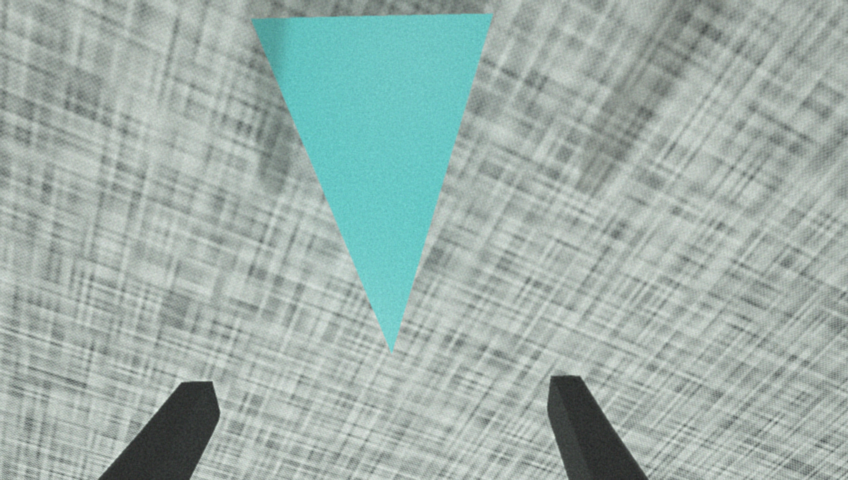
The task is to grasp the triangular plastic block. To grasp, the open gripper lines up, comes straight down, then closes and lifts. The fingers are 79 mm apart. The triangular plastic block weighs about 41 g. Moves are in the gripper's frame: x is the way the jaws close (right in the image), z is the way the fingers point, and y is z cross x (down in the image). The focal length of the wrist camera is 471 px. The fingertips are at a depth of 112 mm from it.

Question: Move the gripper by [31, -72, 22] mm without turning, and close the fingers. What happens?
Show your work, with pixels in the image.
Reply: Open fingertips: [333, 65] and [699, 60]
Their height above the table: 20 mm
Way in: a finger hits the triangular plastic block at [311, 90].
Answer: A finger hits the triangular plastic block on the way in.

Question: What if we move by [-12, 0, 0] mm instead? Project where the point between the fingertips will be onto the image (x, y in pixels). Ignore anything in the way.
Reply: [330, 394]
